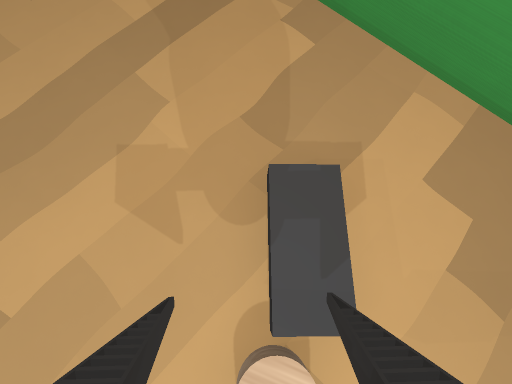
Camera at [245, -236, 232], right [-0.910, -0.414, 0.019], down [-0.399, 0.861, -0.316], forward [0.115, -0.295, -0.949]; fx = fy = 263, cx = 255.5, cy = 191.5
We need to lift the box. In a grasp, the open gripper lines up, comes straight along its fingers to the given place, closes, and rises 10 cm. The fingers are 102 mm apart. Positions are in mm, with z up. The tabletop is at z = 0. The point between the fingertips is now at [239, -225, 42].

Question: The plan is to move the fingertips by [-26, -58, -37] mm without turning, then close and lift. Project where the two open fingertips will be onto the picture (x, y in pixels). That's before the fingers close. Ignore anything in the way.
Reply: [247, 244] and [366, 241]

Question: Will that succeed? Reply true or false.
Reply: true

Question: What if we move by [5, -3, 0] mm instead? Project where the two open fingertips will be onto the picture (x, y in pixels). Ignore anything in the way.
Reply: [170, 294] and [321, 290]
